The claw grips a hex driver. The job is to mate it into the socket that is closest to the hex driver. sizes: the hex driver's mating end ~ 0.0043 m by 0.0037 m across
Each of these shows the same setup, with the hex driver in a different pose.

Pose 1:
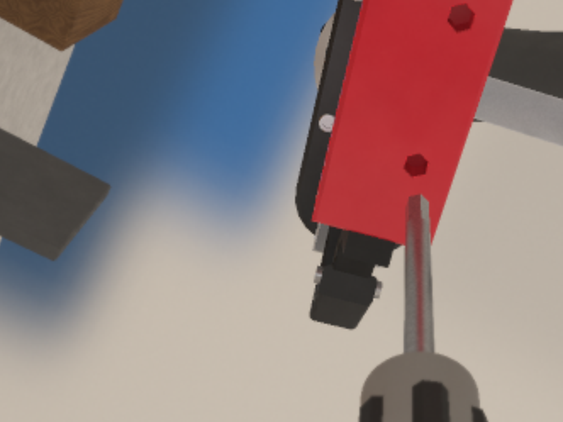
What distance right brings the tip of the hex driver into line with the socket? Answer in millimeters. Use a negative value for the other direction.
0
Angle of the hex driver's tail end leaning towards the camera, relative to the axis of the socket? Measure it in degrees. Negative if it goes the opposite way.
-0.1

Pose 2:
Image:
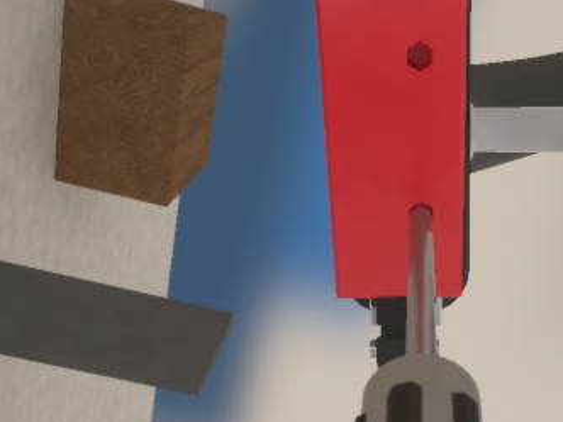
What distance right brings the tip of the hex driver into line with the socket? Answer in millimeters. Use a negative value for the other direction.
0
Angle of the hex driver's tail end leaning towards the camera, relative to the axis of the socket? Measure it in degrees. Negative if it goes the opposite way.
-2.3

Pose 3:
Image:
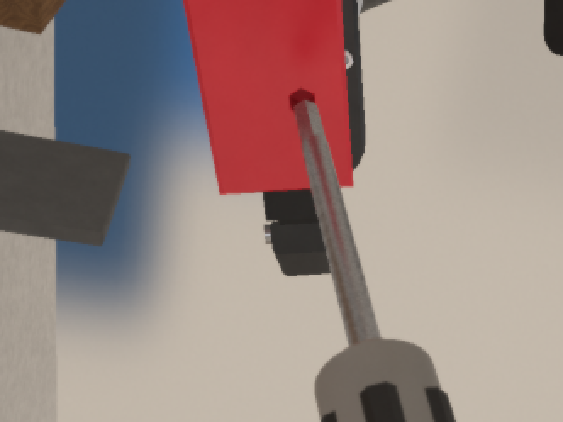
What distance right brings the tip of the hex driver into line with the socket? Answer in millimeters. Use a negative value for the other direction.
0
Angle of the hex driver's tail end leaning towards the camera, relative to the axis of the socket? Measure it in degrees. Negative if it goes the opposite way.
-7.2

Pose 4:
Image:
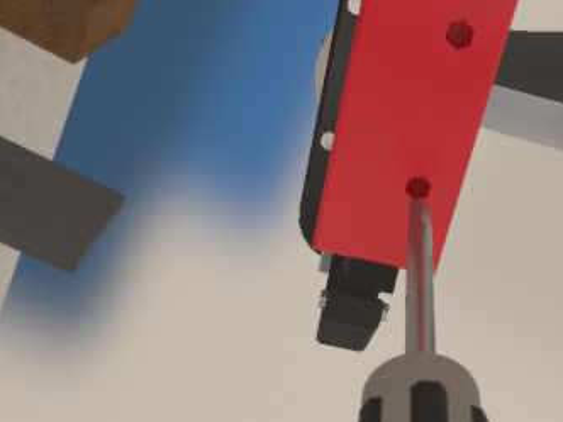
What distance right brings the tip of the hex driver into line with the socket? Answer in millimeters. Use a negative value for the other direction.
0
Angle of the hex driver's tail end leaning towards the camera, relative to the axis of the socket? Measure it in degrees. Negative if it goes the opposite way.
0.5

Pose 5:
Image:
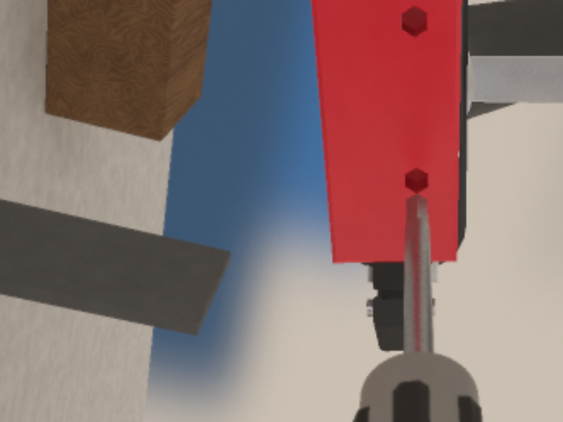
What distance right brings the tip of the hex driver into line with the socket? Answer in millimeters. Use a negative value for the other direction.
0
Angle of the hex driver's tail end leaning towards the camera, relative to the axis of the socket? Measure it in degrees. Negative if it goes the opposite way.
0.0

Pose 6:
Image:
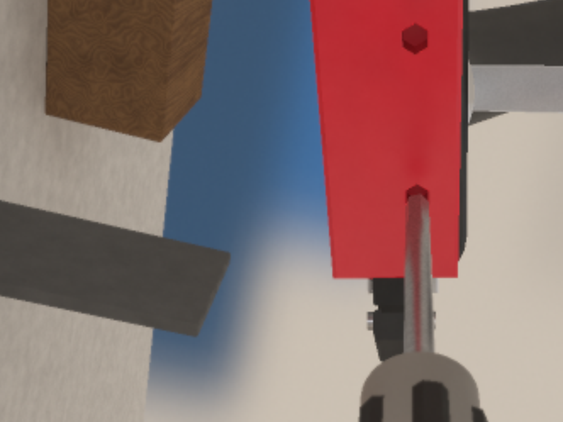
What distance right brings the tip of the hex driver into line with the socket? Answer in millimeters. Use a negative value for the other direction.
0
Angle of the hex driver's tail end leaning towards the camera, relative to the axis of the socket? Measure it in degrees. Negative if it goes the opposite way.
0.0

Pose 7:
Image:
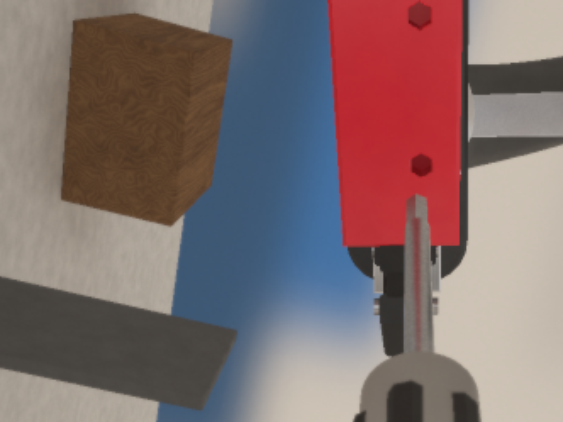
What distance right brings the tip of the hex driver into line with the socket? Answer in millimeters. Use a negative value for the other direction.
1
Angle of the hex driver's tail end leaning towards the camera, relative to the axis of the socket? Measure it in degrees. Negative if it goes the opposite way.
-5.7

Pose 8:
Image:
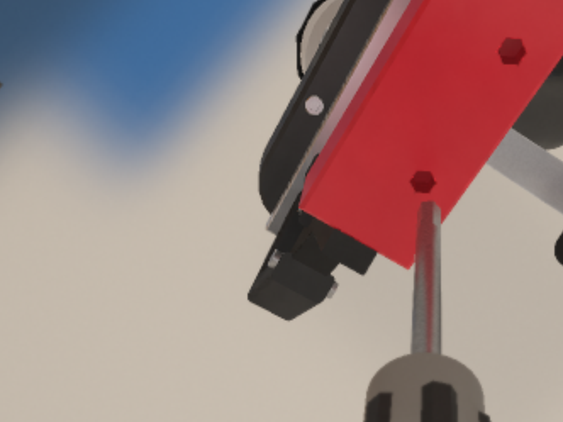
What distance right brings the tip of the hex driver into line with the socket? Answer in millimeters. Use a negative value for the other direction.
-1
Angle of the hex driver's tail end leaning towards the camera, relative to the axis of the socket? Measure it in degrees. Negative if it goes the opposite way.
1.0
